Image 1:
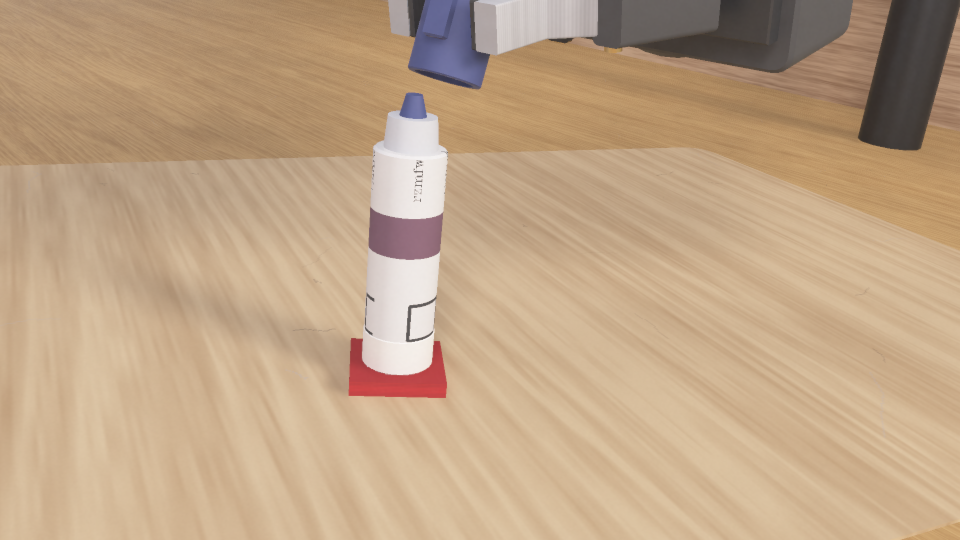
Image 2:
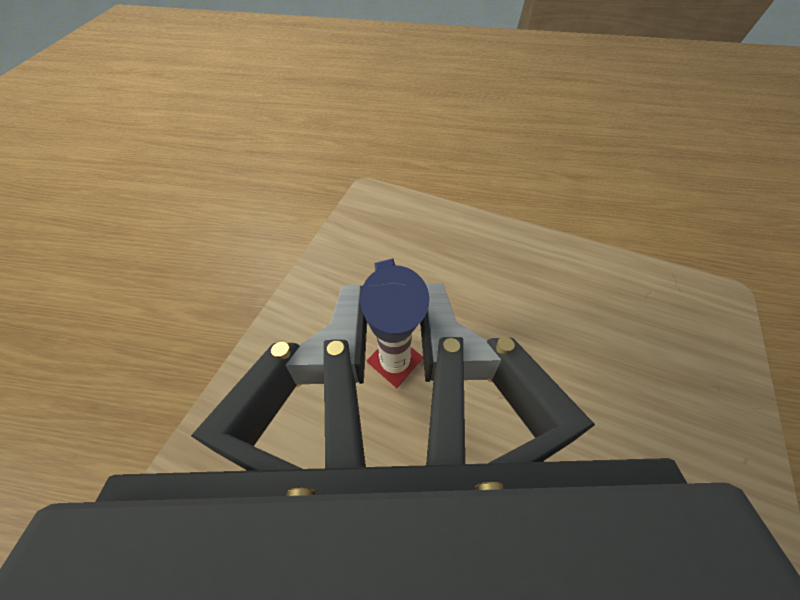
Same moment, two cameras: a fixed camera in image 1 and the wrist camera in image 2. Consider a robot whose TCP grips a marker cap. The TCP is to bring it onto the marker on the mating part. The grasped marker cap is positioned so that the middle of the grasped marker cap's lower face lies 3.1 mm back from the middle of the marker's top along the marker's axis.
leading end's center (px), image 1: (444, 78)
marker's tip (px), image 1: (414, 94)
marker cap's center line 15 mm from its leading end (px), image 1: (460, 18)
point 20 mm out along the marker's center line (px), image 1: (420, 7)
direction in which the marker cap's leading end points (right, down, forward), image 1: [-0.27, 0.96, 0.11]
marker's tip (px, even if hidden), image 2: (393, 301)
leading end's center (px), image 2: (392, 319)
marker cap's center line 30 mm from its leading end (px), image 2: (394, 304)
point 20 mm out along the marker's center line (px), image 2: (392, 274)
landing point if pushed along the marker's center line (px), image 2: (392, 322)
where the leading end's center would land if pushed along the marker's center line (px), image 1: (443, 91)

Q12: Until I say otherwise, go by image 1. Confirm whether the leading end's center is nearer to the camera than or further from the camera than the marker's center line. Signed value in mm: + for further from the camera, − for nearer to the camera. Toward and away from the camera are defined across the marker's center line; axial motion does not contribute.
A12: +7

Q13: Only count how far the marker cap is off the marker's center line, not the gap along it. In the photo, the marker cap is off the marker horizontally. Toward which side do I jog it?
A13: The left side

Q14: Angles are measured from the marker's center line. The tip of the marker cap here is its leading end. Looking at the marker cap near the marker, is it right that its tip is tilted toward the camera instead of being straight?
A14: Yes

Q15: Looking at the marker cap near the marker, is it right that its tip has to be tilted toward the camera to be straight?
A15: No
